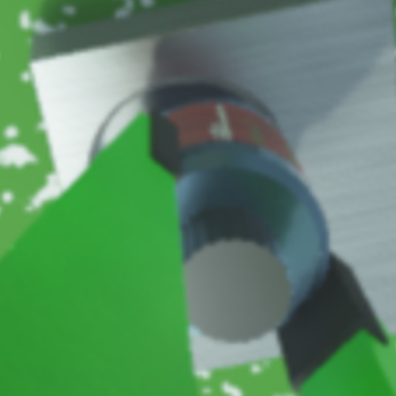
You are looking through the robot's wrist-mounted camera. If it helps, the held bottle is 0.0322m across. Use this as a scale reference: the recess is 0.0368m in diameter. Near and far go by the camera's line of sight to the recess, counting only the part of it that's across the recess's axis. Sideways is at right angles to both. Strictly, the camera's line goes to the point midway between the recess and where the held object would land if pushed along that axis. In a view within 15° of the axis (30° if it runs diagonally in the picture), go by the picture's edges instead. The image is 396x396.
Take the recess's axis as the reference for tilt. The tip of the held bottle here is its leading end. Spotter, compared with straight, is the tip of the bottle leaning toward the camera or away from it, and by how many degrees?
Away from the camera, 9.2°
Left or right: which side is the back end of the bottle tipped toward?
Left
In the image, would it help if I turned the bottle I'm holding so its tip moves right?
No
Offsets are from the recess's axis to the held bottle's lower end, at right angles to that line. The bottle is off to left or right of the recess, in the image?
Right
